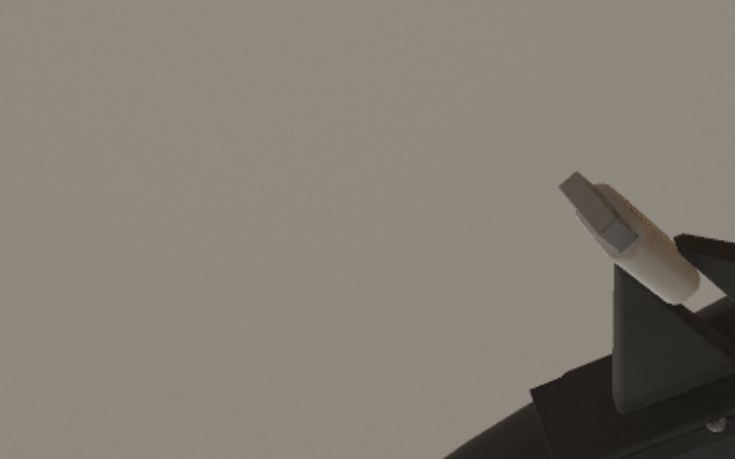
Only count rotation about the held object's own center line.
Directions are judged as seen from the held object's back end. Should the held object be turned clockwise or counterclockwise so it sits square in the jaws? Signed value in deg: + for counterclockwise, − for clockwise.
18.3
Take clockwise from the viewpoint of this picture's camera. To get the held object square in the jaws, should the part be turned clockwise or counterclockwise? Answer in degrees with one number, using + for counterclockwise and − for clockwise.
-18.3
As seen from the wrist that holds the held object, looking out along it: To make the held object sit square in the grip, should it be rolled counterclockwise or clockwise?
Counterclockwise
